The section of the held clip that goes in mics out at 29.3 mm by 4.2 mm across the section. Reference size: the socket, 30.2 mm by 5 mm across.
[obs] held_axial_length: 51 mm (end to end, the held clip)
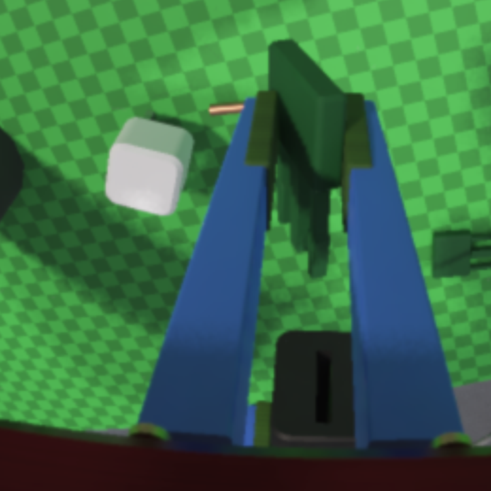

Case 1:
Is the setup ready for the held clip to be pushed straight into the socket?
Not yet. Roll the held clip 22° clockwise, as seen from its back end. Move the held clip 8 mm to the right. Then slide it straight in.
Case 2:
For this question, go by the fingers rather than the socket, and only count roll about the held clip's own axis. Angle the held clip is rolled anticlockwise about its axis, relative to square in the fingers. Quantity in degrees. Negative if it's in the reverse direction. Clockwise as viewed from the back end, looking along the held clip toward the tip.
22
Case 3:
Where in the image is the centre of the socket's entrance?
(324, 385)
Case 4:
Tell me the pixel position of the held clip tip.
(300, 245)
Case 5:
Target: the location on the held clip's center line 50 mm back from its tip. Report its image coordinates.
(304, 70)
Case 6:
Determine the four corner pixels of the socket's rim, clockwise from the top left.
(316, 350), (331, 350), (332, 423), (315, 423)
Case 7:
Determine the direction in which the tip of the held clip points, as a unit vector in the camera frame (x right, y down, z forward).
[-0.02, 0.89, 0.47]
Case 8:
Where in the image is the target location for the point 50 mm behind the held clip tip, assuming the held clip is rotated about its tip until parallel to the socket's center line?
(304, 70)
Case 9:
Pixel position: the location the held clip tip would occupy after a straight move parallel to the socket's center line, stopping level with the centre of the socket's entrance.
(297, 383)
